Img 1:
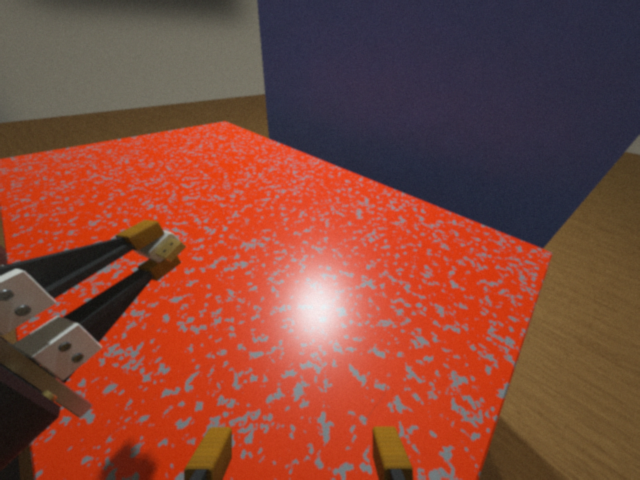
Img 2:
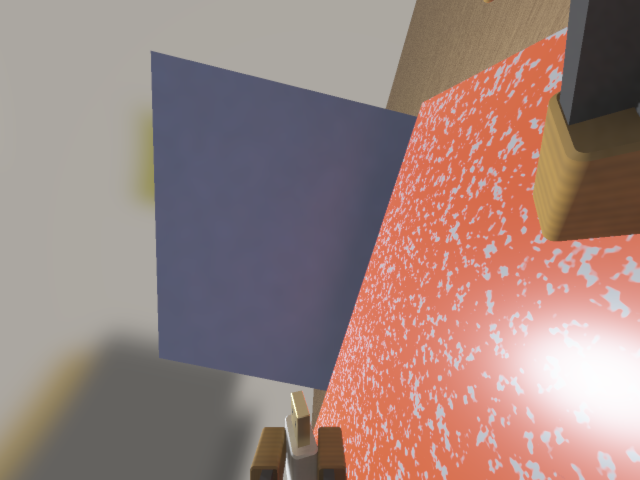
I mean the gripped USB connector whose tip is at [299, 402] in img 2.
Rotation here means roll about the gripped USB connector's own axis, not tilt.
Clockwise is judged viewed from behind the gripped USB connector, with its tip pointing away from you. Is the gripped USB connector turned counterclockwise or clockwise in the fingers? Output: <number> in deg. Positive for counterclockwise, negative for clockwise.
-17
